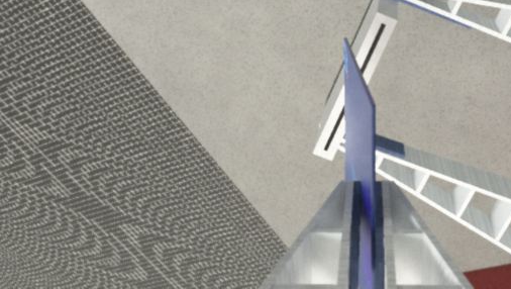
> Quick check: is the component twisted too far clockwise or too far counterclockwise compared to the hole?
counterclockwise
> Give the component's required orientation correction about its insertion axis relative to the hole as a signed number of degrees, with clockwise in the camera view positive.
23°
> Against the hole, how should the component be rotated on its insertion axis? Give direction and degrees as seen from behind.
Clockwise 23°
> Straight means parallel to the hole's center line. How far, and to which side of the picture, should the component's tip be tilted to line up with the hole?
6° to the right
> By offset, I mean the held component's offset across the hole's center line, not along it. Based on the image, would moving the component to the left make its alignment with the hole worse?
Yes
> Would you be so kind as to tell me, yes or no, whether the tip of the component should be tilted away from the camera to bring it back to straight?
No
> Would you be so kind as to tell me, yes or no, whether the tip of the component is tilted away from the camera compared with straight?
Yes
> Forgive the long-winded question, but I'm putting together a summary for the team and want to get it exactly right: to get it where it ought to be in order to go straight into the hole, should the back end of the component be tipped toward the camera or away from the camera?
Away
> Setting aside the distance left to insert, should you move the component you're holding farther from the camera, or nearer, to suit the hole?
Nearer
